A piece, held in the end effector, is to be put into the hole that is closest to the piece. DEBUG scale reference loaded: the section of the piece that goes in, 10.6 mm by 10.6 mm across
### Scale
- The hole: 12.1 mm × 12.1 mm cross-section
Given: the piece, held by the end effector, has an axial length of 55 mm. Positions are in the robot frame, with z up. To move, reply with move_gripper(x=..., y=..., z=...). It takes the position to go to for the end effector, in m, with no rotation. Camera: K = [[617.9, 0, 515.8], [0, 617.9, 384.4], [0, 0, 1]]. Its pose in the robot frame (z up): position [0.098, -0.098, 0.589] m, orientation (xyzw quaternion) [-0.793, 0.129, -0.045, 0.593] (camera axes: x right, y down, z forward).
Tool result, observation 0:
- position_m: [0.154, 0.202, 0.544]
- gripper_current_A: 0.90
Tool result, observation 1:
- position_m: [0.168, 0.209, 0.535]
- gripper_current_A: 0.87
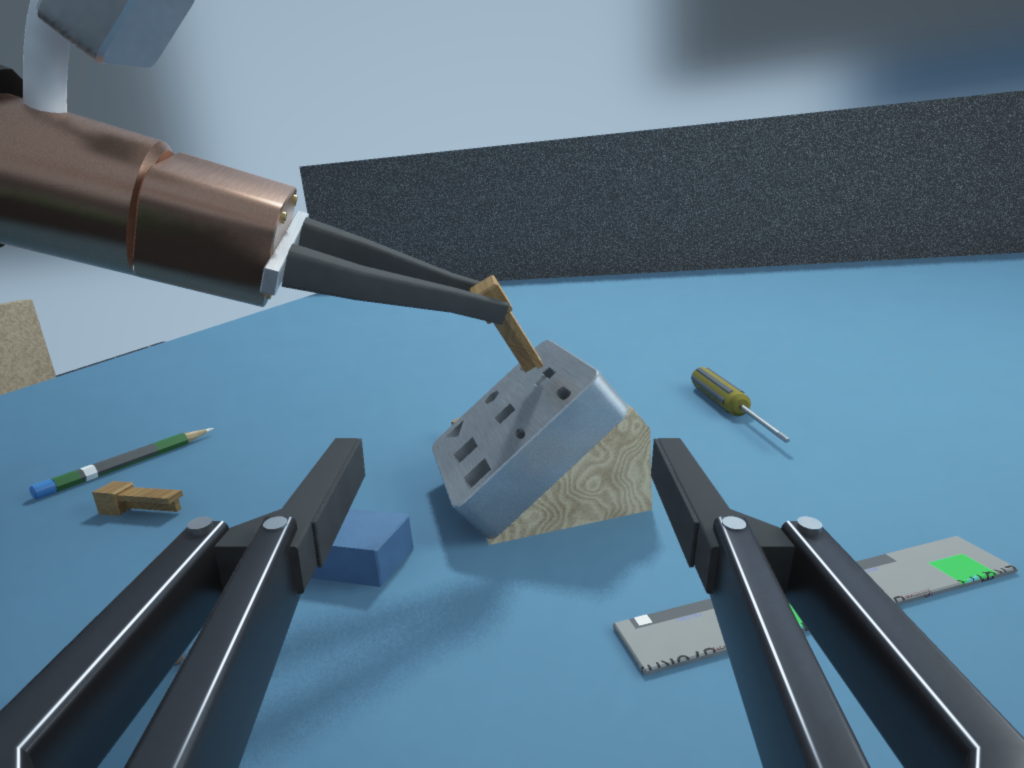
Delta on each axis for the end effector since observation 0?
[0.014, 0.007, -0.009]
